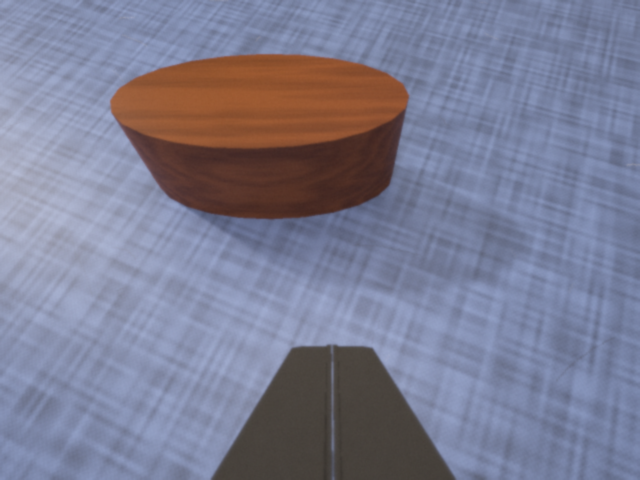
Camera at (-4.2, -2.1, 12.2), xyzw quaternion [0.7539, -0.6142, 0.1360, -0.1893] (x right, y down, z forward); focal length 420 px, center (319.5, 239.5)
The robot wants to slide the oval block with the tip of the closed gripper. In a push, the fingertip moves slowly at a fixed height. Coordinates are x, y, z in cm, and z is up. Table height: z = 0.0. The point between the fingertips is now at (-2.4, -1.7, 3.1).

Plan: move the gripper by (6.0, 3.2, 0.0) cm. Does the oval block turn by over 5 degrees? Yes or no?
No

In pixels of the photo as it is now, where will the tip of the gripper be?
(263, 121)

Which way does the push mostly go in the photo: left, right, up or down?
up

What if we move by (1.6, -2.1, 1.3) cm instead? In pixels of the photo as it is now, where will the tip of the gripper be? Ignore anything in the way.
(455, 280)

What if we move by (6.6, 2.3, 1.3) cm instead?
(295, 73)

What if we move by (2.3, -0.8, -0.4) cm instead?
(382, 269)
